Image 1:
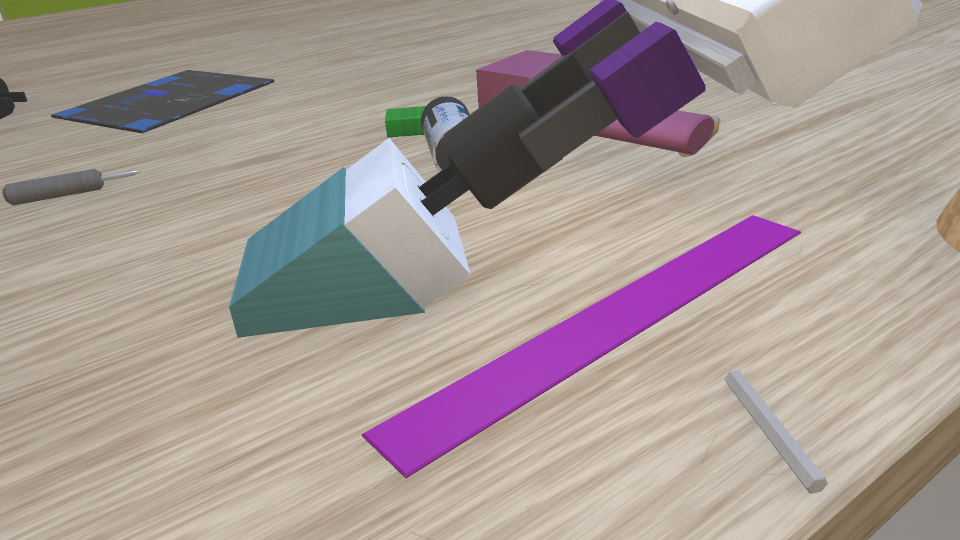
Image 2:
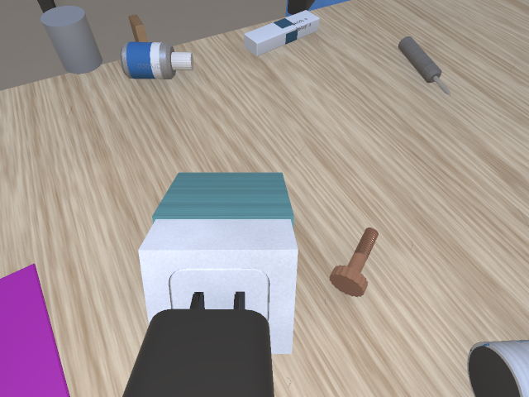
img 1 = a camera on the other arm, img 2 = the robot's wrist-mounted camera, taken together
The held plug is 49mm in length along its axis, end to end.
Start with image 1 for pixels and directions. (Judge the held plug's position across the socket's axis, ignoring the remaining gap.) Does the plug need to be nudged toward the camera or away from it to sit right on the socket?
Away from it

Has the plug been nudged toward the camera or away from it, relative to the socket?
Toward it

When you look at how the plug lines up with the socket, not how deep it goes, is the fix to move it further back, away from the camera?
Yes
